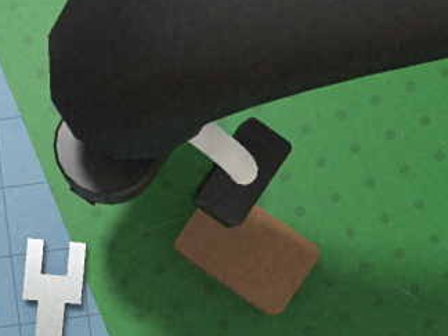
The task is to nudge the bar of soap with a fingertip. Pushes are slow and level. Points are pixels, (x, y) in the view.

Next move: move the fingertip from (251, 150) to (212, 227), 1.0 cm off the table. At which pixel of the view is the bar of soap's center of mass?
(245, 249)

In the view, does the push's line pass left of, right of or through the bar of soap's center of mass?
Left of it

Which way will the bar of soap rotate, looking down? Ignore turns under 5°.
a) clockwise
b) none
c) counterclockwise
c
